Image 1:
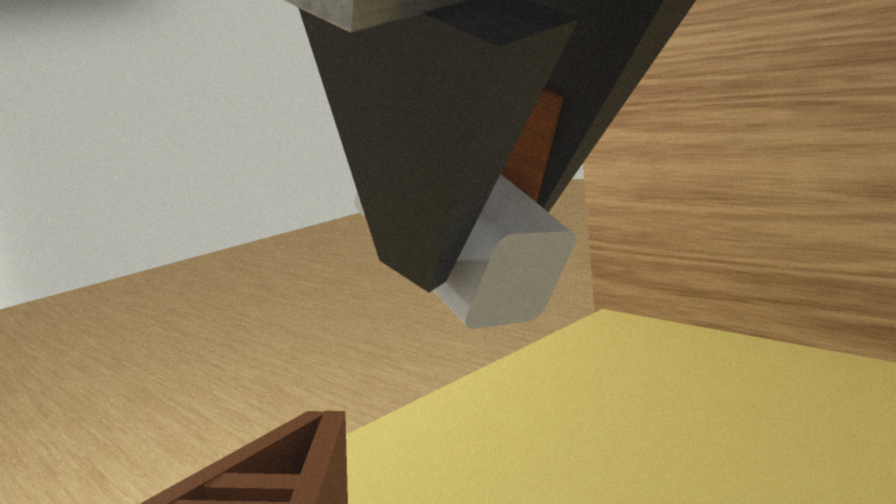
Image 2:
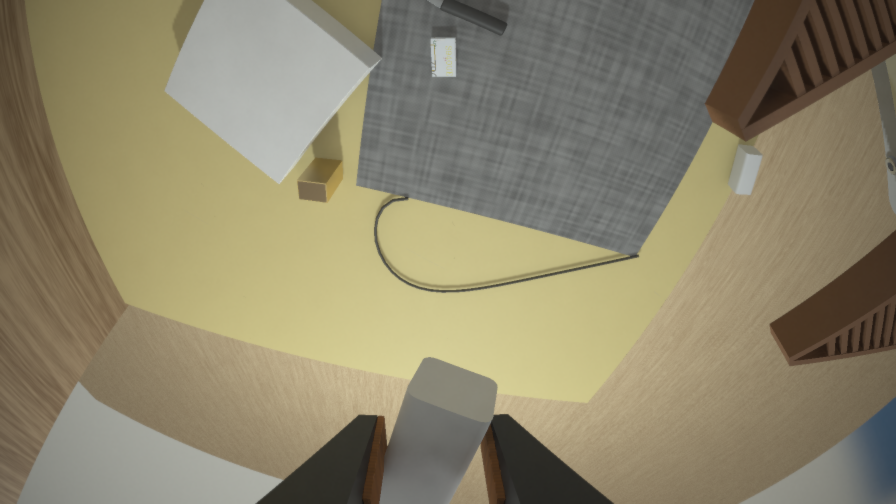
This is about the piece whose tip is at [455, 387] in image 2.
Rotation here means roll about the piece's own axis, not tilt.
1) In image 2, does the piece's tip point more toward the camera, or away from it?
Toward
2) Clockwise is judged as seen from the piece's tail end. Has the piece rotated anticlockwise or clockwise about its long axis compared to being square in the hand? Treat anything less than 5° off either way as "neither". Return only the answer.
Anticlockwise
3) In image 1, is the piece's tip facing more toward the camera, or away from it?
Toward
